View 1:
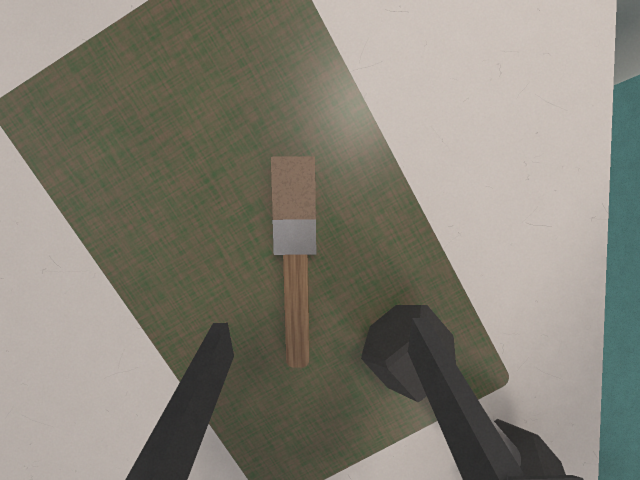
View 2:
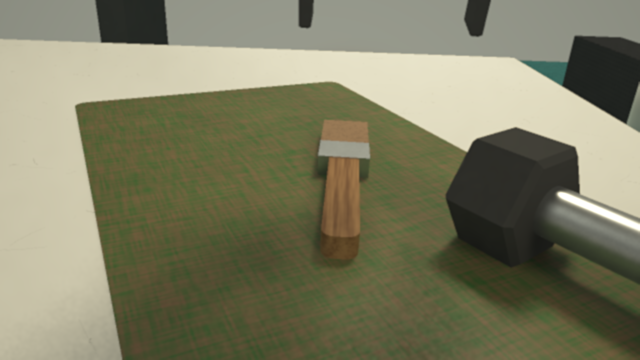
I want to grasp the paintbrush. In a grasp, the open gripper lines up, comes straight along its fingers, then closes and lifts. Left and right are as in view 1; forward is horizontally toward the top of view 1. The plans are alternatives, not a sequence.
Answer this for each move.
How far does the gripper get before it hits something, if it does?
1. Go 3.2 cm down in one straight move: All the way
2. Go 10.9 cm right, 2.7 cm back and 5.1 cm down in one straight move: About 10.3 cm
